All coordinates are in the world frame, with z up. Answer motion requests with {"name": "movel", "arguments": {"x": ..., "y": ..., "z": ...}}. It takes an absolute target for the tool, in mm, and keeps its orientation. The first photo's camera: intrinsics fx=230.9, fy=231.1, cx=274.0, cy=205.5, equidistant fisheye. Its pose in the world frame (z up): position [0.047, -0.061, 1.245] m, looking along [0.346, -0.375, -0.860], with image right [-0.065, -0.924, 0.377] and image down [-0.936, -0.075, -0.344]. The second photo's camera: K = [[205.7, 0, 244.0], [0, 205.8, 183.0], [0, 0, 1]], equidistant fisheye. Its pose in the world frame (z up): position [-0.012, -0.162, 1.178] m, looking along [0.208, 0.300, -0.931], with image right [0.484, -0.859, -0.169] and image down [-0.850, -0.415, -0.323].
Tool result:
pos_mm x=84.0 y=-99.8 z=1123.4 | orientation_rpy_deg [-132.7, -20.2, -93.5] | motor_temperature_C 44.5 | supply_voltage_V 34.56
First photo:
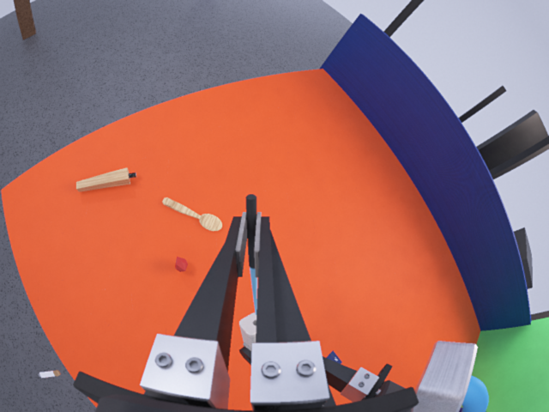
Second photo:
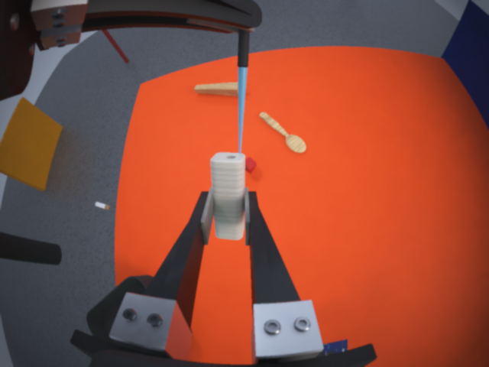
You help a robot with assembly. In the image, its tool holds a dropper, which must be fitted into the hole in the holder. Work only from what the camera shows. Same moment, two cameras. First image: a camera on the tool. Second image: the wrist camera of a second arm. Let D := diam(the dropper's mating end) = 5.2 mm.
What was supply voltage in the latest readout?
34.56 V

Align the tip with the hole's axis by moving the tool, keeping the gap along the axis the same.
{"name": "movel", "arguments": {"x": 78.4, "y": -98.2, "z": 1128.7}}
